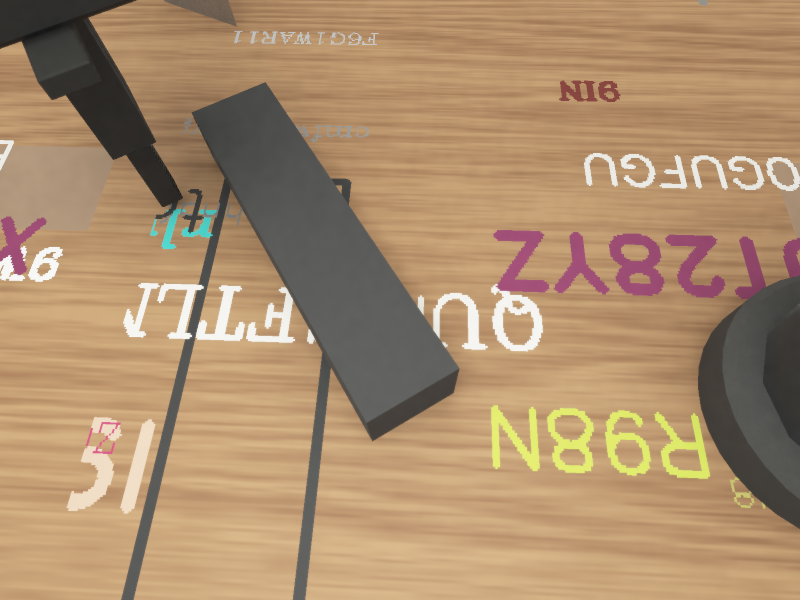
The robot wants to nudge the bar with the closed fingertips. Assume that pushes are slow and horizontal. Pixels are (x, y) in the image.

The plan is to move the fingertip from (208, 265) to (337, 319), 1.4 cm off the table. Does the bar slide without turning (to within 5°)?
No.
